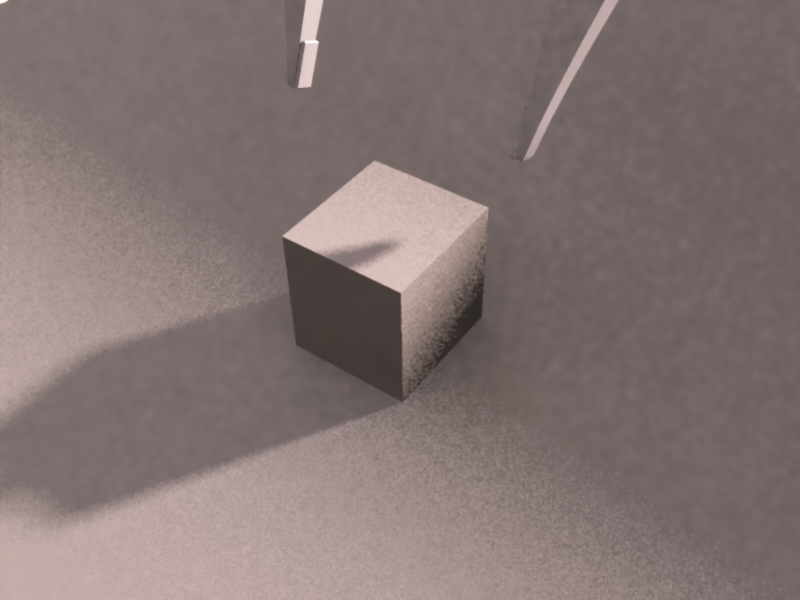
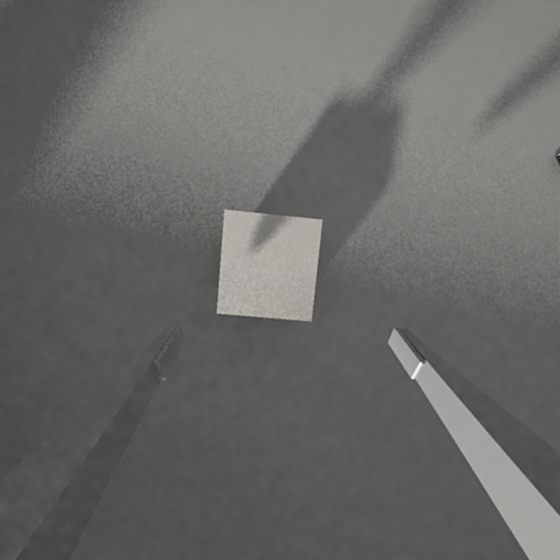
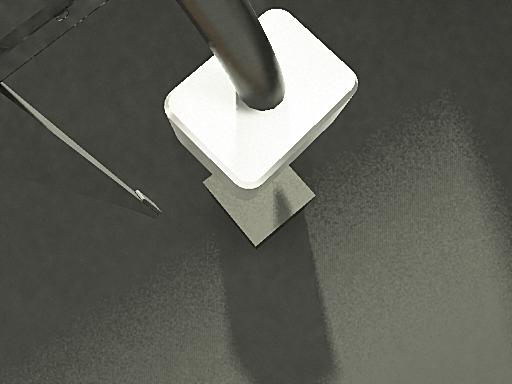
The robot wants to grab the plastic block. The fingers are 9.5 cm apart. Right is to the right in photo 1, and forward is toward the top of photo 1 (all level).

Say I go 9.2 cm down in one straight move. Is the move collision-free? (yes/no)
no
